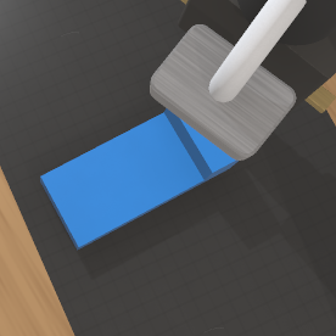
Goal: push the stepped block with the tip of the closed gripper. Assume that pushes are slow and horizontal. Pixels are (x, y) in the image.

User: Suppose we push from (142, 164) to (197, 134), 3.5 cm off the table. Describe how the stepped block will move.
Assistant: It slides along with almost no turn.
